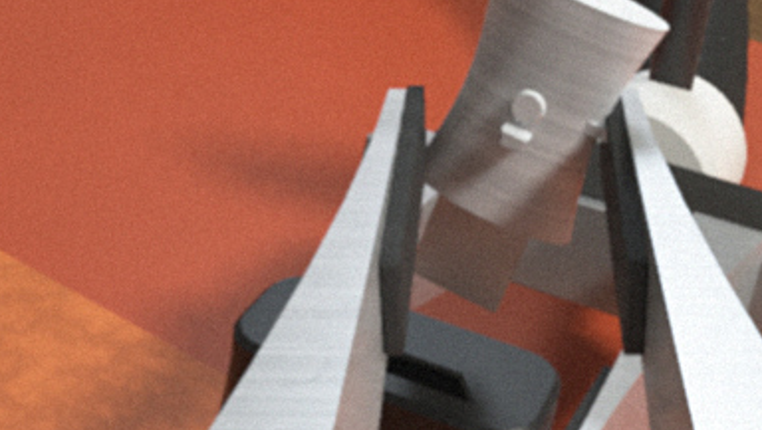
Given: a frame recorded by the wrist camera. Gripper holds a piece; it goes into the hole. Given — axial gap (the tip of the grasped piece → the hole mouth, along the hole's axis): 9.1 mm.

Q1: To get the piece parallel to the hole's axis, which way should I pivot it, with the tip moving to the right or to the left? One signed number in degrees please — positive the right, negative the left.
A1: 11

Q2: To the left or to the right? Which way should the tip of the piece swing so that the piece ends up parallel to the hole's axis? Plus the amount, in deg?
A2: right, 11°

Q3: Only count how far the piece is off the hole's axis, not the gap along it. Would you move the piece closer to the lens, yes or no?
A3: Yes

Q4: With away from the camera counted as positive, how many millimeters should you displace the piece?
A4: -7.9 mm

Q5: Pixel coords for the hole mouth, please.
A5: (422, 372)

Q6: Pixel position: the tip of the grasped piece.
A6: (455, 286)

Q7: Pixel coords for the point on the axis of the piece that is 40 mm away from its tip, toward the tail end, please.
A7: (562, 35)

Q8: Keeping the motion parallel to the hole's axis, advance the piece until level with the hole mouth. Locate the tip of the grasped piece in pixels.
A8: (445, 340)
